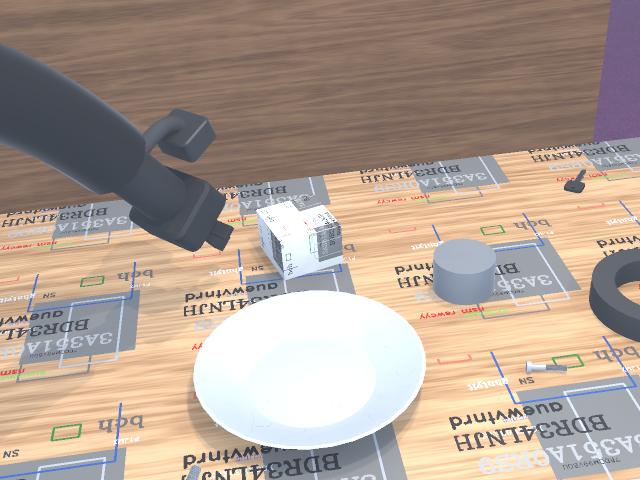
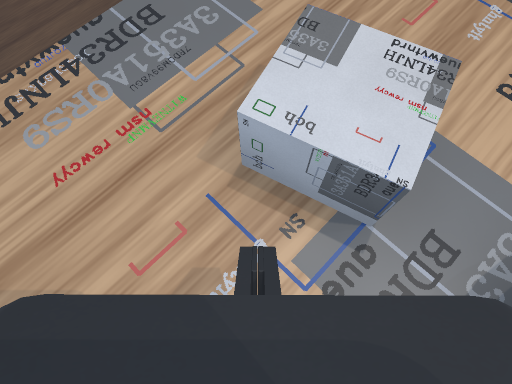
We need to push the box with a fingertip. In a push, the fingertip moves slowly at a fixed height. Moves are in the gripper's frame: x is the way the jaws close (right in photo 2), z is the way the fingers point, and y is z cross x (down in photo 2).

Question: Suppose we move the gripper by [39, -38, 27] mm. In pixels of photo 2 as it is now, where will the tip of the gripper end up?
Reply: [358, 145]

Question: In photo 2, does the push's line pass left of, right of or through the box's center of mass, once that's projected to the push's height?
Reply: Right of it

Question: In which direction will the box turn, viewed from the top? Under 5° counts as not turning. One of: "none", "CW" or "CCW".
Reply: CCW

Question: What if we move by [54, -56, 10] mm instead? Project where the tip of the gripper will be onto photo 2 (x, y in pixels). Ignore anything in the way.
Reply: [426, 93]
